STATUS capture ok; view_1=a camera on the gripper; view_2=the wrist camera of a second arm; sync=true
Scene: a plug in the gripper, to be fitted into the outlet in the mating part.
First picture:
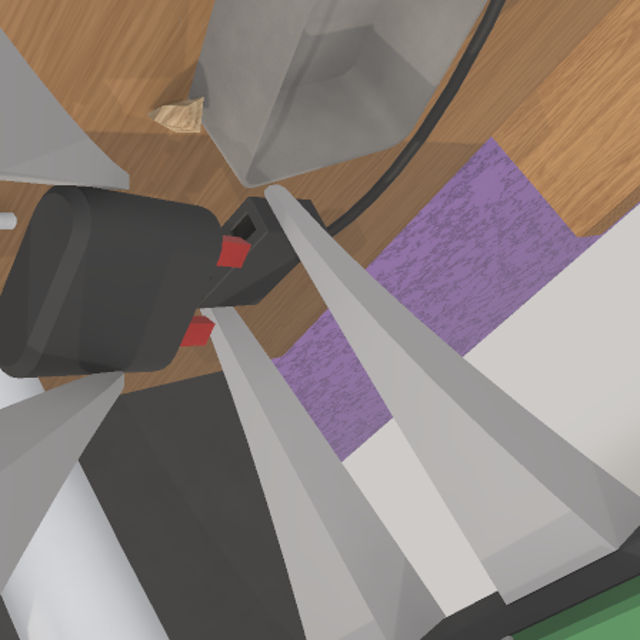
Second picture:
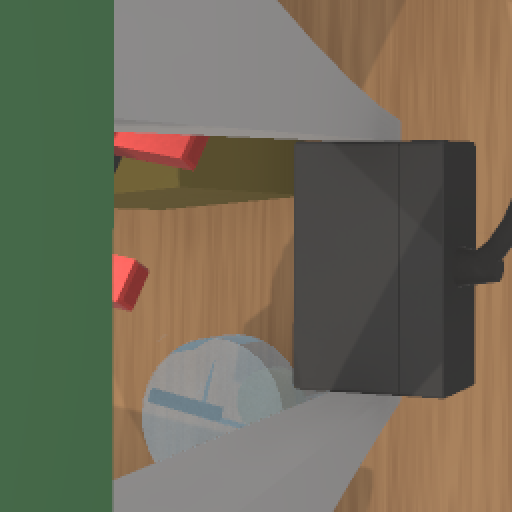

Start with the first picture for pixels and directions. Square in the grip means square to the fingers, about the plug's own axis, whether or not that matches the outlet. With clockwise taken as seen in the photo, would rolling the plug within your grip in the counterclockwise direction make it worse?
No

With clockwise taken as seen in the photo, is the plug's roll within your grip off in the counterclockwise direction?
No

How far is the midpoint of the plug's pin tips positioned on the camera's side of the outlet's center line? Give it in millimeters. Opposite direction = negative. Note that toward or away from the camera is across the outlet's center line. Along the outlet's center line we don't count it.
15.9

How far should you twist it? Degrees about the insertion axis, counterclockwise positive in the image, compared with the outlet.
-27

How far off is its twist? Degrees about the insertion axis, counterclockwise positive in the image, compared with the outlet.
+27

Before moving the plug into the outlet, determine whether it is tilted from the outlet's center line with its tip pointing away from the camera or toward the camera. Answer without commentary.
away

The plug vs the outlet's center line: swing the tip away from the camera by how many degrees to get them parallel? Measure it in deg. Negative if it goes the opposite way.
-9

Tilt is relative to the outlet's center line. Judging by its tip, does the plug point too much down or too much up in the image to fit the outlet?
down

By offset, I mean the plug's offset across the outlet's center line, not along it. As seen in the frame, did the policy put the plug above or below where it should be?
Below

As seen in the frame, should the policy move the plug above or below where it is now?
Above

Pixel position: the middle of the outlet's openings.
(220, 254)

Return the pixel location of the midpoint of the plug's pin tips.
(224, 292)

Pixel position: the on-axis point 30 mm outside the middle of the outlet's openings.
(129, 255)

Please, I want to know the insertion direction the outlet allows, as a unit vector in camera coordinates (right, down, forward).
[0.72, 0.01, 0.70]

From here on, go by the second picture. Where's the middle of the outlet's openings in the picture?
(313, 262)

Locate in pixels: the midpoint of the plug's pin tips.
(168, 214)

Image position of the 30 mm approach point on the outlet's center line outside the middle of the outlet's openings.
(145, 257)

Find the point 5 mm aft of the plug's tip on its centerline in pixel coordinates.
(138, 208)

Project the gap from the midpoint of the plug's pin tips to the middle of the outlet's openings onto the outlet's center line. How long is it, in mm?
13.4 mm

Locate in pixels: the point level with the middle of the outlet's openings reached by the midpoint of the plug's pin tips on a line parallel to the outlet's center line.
(250, 215)

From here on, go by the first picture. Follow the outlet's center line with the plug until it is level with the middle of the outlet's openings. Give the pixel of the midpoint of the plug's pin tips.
(262, 290)

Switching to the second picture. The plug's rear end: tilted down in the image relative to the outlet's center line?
no

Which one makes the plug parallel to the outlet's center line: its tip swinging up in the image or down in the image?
up
